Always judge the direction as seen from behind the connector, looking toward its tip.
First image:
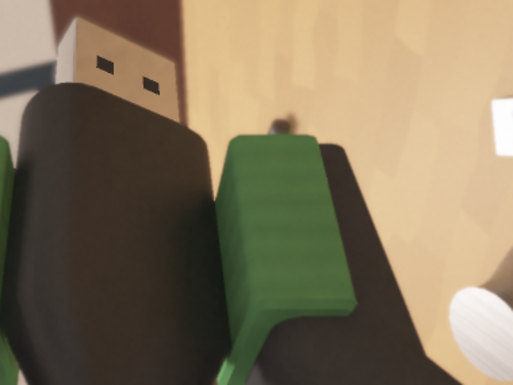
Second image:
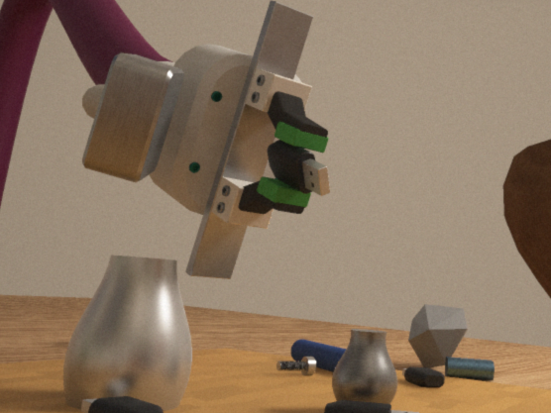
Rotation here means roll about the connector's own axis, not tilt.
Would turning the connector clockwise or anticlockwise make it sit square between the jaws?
anticlockwise
